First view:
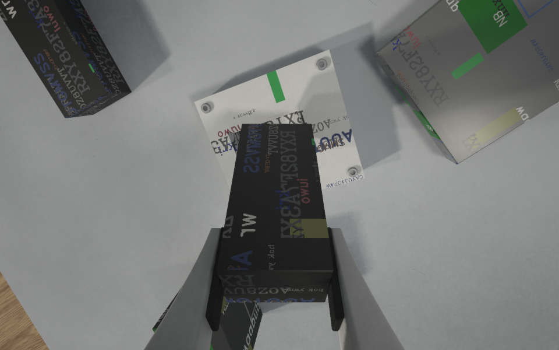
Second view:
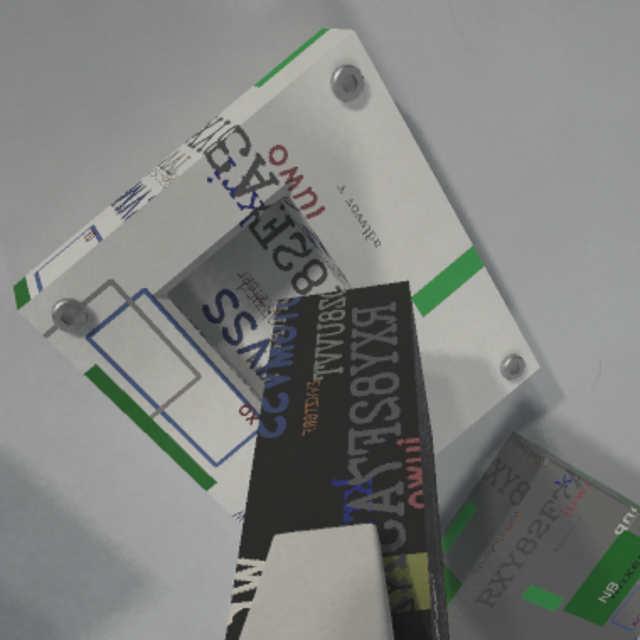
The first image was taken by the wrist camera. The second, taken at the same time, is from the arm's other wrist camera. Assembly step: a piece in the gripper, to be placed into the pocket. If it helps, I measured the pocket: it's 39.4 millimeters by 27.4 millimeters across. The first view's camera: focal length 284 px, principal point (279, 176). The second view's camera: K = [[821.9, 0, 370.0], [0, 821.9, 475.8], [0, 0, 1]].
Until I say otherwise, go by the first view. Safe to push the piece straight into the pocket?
Not yet. Tilt the piece's back end 8° left and 26° up in the image, pivoting on its tip. Twist it 21° counterclockwise, as seen from its back end. Move the piece 5.5 mm left and 5.8 mm down in the image. Then push it straight in.
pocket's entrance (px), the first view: (271, 146)
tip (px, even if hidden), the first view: (277, 141)
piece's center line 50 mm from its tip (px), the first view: (276, 219)
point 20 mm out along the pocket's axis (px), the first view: (264, 154)
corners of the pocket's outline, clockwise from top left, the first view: (231, 133), (296, 111), (312, 158), (248, 177)
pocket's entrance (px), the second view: (294, 329)
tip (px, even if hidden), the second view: (360, 372)
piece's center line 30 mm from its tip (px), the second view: (358, 492)
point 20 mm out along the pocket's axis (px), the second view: (333, 367)
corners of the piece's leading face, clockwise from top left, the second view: (280, 300), (406, 281), (430, 434), (321, 448)
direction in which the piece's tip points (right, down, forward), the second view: [0.00, -0.69, 0.73]
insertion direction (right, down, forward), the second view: [-0.40, -0.46, 0.80]
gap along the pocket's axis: 14.8 mm
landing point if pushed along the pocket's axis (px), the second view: (330, 344)
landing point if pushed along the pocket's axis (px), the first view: (281, 136)
